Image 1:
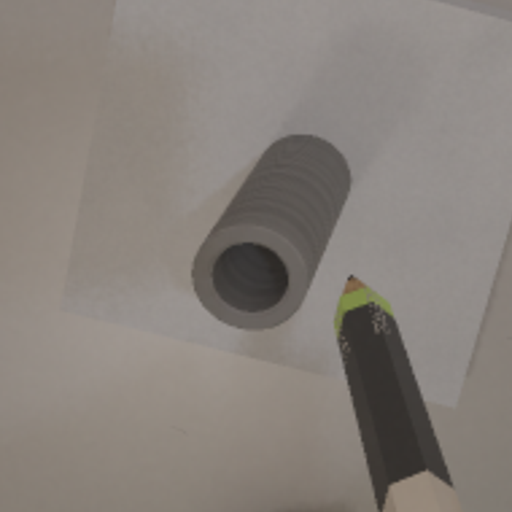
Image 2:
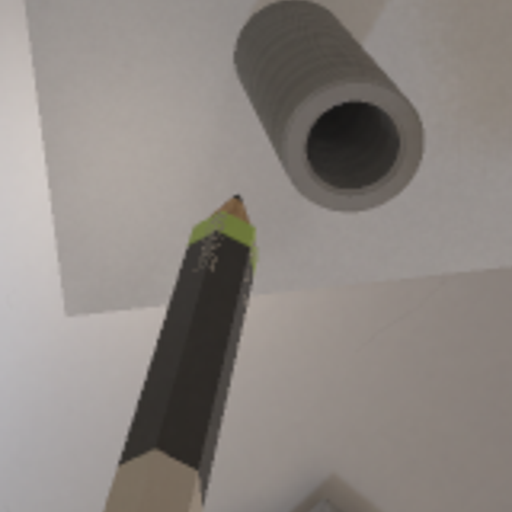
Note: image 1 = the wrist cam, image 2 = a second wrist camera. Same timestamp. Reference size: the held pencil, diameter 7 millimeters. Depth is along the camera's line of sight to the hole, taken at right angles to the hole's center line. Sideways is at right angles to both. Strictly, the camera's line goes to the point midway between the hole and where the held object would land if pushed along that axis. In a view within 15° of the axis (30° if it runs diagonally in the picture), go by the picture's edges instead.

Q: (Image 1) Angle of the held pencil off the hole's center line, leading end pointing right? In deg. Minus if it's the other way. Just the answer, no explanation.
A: -15

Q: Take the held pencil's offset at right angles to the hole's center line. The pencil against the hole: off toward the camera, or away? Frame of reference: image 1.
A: toward the camera

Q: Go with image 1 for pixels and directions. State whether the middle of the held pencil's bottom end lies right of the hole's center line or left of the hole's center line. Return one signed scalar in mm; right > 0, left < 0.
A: 11.8
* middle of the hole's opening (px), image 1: (249,279)
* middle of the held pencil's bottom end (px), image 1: (351,277)
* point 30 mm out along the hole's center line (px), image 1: (178,409)
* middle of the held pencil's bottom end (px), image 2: (237,197)
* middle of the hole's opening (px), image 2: (353,147)
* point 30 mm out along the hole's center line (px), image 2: (435,268)
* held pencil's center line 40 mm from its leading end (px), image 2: (176,427)
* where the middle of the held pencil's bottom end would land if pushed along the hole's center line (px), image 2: (237,196)
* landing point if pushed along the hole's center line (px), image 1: (351,277)
